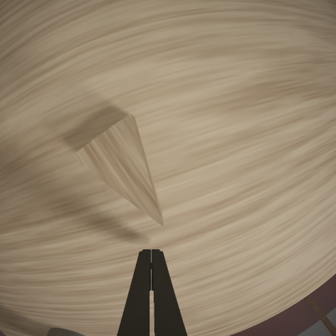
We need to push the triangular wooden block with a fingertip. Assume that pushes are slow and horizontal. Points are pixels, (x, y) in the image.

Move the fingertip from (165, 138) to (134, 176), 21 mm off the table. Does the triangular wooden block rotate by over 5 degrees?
Yes.
